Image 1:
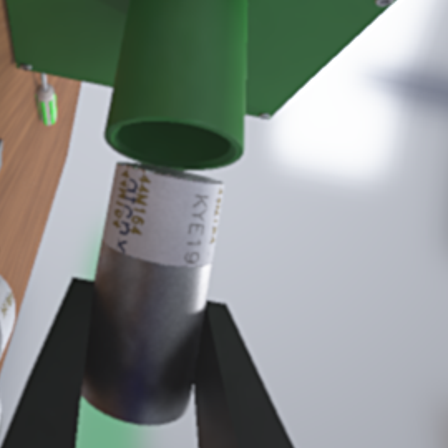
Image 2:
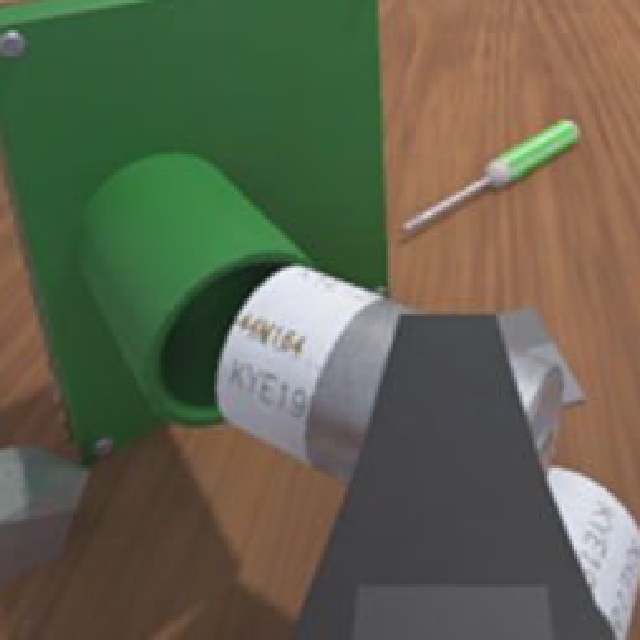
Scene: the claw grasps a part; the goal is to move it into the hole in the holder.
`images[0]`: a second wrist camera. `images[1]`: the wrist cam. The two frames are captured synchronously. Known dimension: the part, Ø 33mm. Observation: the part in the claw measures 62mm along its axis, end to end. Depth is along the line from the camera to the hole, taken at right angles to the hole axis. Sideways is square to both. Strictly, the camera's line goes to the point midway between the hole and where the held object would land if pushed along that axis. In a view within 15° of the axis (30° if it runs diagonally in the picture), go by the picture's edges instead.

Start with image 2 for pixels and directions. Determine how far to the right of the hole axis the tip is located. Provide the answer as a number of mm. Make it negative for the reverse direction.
+4.1

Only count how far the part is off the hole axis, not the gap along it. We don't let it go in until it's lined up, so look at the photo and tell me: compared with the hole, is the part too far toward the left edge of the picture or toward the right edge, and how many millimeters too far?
Toward the right edge, 4.1 mm

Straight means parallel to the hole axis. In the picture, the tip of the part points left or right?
left
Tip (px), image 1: (169, 171)
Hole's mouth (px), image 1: (172, 147)
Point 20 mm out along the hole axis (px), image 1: (165, 214)
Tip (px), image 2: (272, 343)
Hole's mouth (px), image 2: (243, 339)
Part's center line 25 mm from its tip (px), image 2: (367, 386)
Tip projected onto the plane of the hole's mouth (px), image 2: (260, 327)
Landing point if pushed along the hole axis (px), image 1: (171, 152)

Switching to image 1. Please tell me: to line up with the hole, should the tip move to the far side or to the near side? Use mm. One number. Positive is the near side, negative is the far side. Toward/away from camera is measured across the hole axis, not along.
+4.2

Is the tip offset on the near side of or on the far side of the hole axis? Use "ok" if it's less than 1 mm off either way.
Far side
